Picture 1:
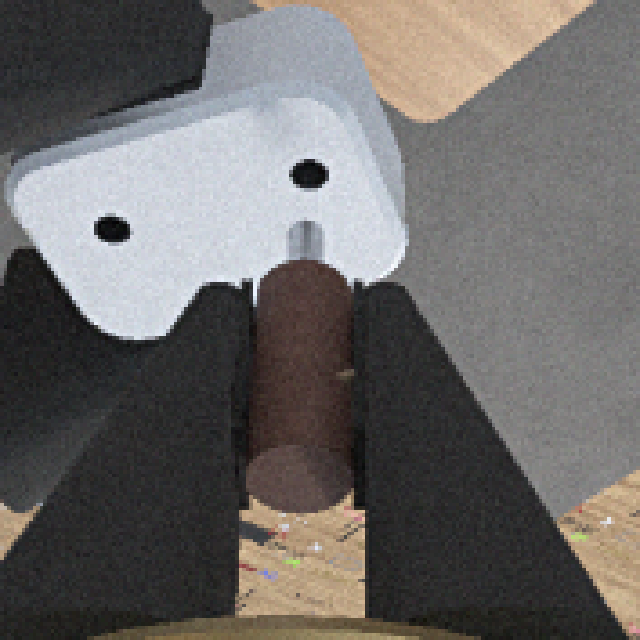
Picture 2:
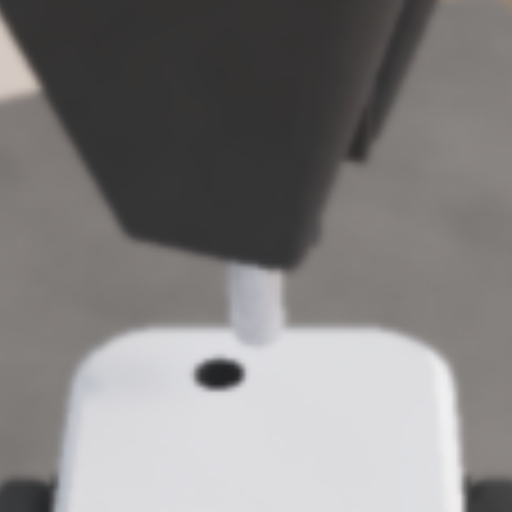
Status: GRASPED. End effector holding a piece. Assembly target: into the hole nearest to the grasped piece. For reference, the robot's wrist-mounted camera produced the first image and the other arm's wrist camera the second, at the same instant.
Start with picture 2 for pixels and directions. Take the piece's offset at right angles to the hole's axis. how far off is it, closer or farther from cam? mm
closer, 1.8 mm
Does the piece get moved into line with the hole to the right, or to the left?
left
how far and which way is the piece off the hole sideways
3.4 mm right
